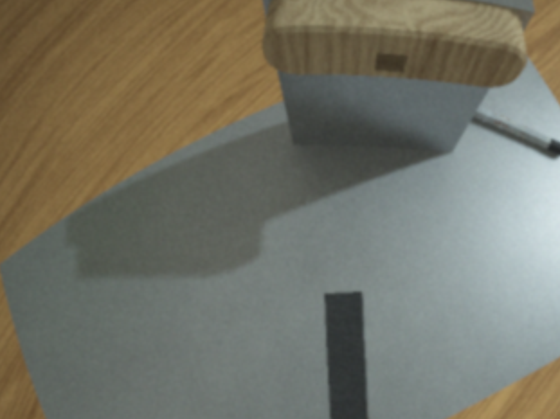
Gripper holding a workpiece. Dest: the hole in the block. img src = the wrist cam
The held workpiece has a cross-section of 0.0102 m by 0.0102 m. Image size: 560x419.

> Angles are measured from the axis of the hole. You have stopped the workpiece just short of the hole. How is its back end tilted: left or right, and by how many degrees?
Right, 3.8°
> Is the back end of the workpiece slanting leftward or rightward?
It slants rightward.
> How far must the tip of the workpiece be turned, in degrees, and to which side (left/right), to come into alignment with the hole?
3.8 degrees, right
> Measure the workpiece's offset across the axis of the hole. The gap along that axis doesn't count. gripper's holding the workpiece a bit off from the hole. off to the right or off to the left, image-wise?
to the left
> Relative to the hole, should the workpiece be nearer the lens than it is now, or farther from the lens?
Farther
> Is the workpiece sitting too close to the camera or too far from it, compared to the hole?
Too close
